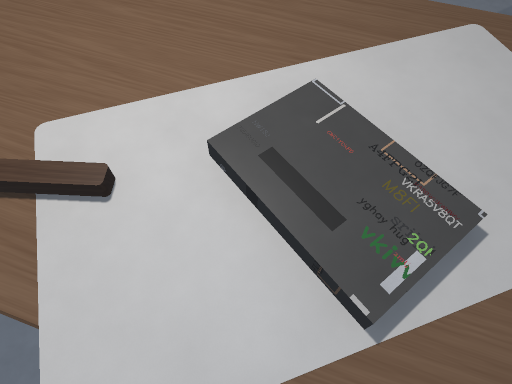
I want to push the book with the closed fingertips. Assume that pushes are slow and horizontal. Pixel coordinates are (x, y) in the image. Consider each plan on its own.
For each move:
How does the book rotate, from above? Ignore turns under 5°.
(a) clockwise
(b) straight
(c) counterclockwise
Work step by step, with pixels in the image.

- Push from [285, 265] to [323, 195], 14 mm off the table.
Center of mass: [335, 181]
Looking along the push, its line passes 3 mm left of the center of mass.
That leaves almost no lever to turn it.
Answer: b

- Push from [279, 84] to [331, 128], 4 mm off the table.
Center of mass: [335, 181]
Looking along the push, its line passes 43 mm left of the center of mass.
Pushing on the left turns it clockwise.
Answer: a

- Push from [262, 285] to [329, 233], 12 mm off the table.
Center of mass: [335, 181]
Looking along the push, its line passes 30 mm right of the center of mass.
Pushing on the right turns it counterclockwise.
Answer: c

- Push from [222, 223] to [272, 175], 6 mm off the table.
Center of mass: [335, 181]
Looking along the push, its line passes 45 mm left of the center of mass.
Pushing on the left turns it clockwise.
Answer: a

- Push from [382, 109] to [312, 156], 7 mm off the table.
Center of mass: [335, 181]
Looking along the push, its line passes 33 mm right of the center of mass.
Pushing on the right turns it counterclockwise.
Answer: c
